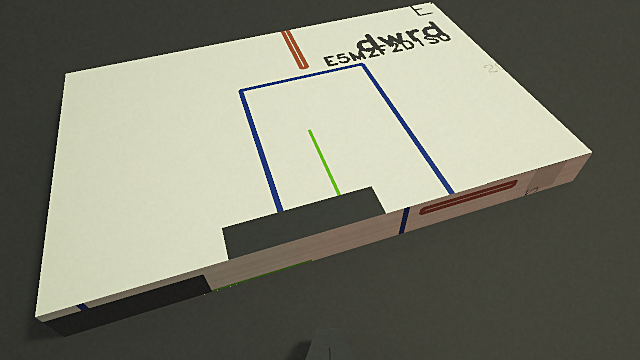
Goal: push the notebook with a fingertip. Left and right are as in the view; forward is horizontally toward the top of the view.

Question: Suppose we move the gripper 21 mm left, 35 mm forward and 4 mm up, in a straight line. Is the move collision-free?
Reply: No

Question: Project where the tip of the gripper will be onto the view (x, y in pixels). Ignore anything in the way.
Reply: (249, 207)
